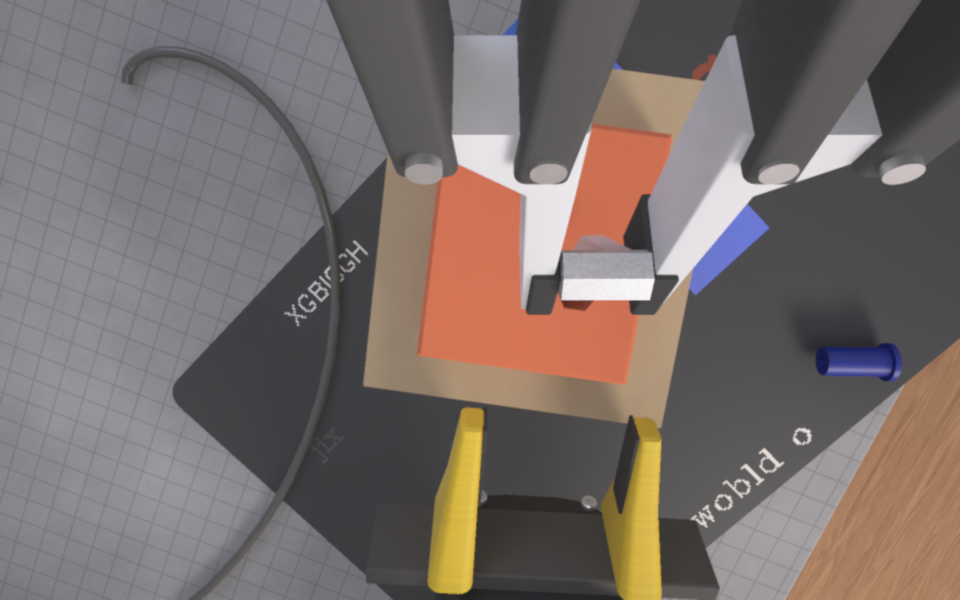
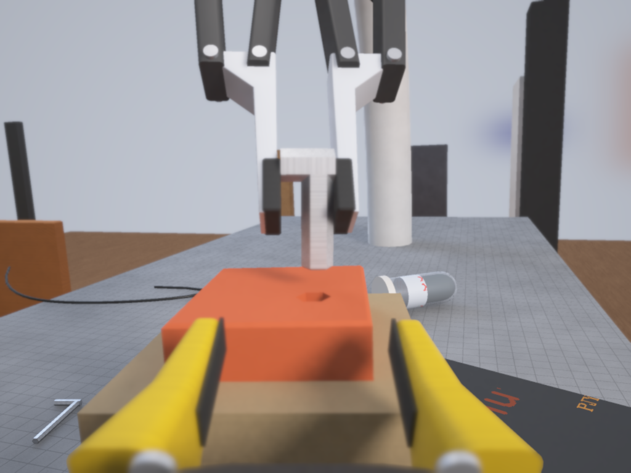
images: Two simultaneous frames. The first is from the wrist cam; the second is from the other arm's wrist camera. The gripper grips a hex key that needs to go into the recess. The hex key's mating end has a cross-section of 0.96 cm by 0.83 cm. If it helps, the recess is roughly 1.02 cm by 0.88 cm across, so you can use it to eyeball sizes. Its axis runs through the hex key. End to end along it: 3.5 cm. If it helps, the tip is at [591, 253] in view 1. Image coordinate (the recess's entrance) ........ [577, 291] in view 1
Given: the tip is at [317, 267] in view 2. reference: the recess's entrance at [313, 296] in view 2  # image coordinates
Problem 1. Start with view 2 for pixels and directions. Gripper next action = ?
Swing the hex key's back end 2 degrees left, pivoting on its tip. Roll it 8 degrees clockwise, as seen from its back end. Move the hex key 1 mm left and 10 mm toward the camera. Then guide it straight in.
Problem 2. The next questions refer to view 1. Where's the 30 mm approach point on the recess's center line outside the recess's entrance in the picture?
[595, 318]
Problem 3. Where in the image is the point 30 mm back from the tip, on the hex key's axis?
[619, 274]
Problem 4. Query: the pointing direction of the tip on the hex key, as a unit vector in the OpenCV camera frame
[0.00, -0.19, 0.98]
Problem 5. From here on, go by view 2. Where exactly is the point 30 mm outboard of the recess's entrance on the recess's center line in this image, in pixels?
[309, 191]
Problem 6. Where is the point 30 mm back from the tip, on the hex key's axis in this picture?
[317, 166]
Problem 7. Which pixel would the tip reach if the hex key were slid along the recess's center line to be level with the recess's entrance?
[317, 287]
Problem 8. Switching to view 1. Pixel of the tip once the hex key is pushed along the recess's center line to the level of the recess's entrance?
[587, 250]
